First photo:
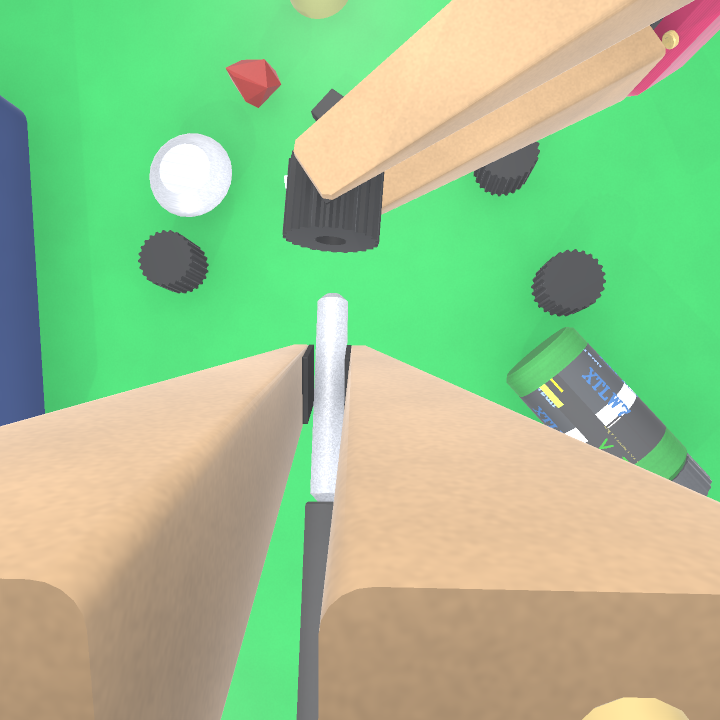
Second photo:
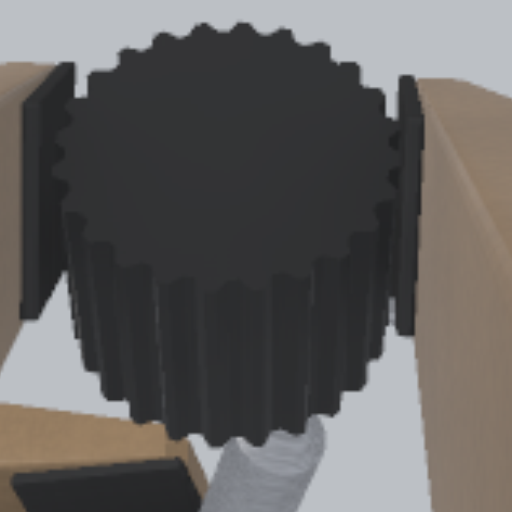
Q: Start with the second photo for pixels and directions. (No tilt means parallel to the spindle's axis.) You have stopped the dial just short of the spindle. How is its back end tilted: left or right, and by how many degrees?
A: Left, 12°
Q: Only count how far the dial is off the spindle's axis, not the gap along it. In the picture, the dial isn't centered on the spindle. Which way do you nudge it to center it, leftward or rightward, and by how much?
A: Rightward, 7.4 mm
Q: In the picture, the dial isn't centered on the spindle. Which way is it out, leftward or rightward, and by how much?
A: Leftward, 7.4 mm
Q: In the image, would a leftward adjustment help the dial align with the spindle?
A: No
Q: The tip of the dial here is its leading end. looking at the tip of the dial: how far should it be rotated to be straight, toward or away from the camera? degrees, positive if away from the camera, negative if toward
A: -7°
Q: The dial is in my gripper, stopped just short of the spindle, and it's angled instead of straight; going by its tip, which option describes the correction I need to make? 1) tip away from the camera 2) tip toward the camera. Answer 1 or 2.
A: 2
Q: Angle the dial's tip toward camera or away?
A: toward
